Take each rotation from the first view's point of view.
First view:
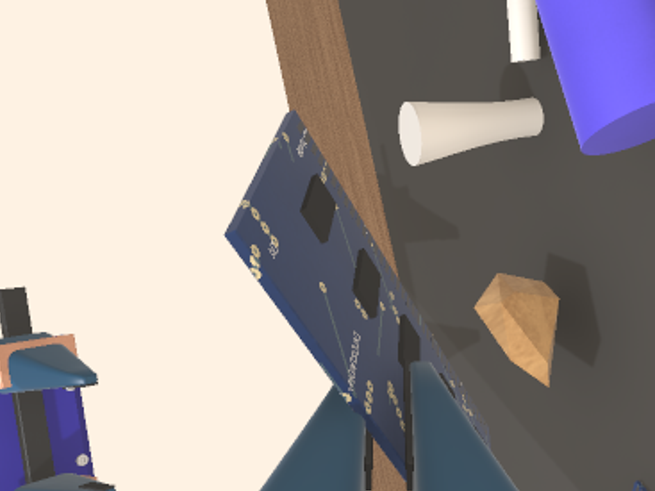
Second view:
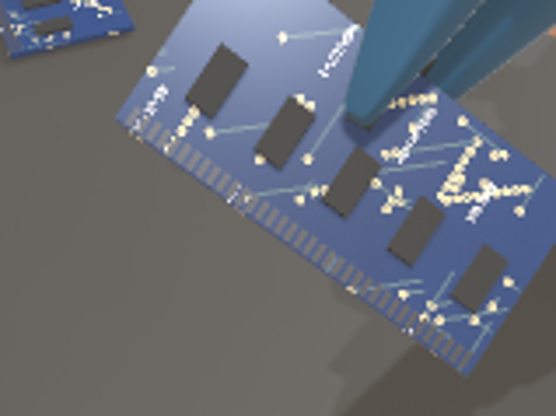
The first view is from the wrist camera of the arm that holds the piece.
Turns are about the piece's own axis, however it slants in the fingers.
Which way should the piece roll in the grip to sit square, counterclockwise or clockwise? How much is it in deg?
Clockwise, 28°
